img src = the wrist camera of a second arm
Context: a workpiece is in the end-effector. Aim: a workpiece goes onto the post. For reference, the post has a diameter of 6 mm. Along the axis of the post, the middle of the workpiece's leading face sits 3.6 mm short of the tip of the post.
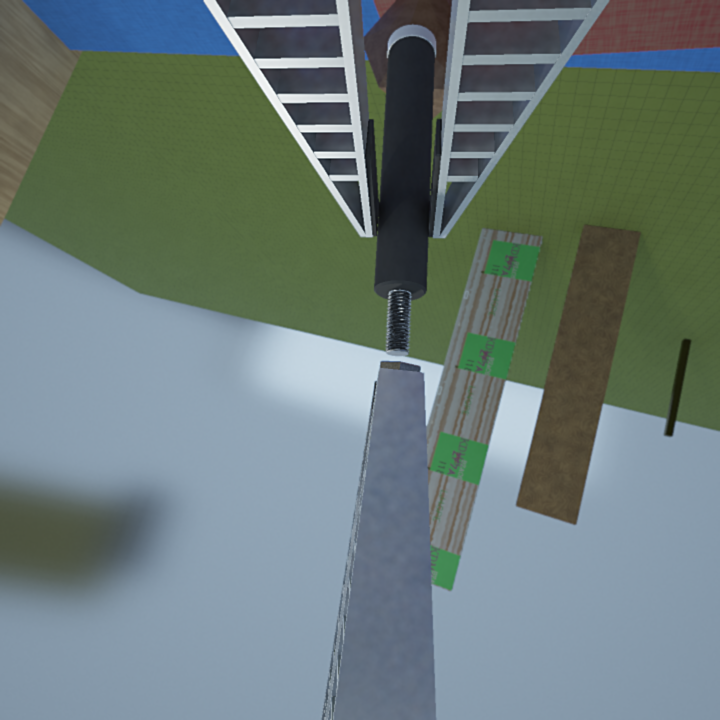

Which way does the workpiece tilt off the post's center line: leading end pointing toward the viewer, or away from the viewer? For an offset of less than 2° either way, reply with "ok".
Toward
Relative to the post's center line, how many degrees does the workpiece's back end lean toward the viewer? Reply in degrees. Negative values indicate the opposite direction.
-4
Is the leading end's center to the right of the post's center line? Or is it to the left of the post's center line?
Right
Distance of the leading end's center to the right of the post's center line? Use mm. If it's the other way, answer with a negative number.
1.1
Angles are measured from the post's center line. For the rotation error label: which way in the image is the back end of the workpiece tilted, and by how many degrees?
Left, 5°
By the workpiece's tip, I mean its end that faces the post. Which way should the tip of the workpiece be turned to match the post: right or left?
Left
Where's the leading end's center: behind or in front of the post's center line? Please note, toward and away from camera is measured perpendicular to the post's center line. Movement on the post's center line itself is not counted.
In front
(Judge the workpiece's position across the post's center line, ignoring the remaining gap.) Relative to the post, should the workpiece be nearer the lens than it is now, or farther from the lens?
Farther
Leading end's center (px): (400, 364)
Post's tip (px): (397, 353)
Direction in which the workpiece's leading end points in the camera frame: [0.15, -0.98, 0.15]
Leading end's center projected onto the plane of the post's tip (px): (401, 350)
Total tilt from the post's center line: 7°
